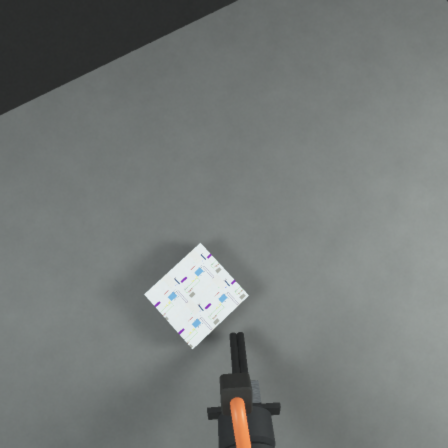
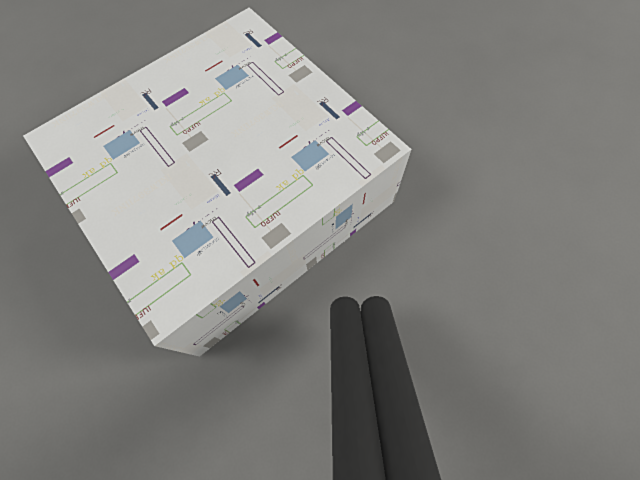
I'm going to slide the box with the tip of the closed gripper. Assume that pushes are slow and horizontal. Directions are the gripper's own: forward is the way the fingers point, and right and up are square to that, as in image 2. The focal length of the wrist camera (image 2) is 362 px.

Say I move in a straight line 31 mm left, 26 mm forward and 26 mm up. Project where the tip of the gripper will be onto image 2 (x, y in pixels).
(275, 223)

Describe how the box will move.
It slides along with almost no turn.
